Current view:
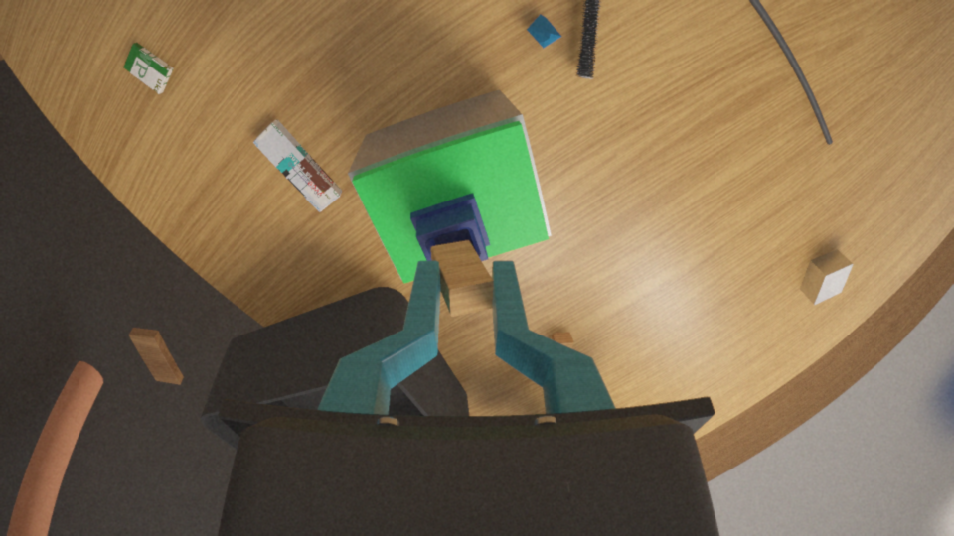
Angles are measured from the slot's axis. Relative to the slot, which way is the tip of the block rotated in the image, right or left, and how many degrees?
Left, 12 degrees

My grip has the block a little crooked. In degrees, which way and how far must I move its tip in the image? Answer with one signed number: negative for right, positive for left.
-12°

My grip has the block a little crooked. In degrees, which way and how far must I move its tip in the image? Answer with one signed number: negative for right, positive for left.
-12°

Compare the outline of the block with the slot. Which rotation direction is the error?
Clockwise

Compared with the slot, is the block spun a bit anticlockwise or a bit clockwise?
clockwise

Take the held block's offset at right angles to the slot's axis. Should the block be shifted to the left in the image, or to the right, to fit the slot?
It should be shifted to the right.

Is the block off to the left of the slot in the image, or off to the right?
It's off to the left.
